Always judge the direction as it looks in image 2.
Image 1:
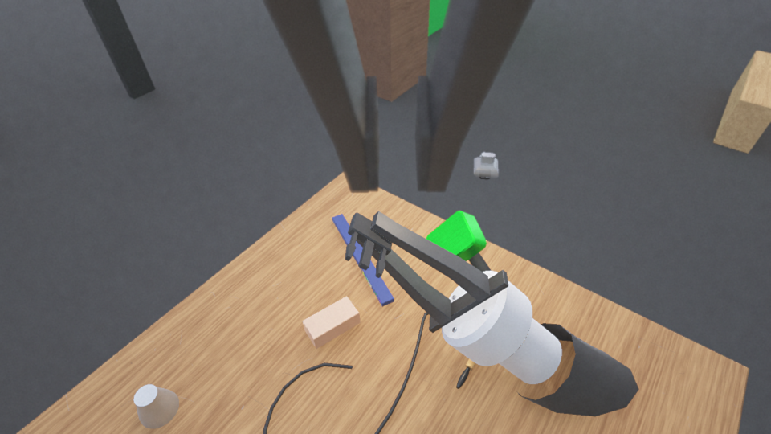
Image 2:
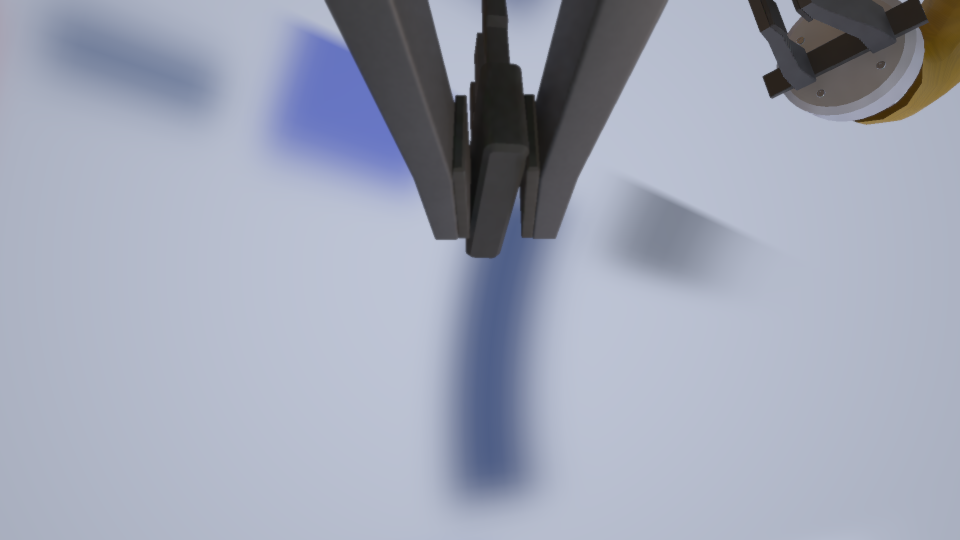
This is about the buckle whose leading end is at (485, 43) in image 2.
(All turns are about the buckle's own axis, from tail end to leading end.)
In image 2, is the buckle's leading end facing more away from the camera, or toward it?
away

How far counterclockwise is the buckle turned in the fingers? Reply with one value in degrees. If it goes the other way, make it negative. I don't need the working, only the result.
-8
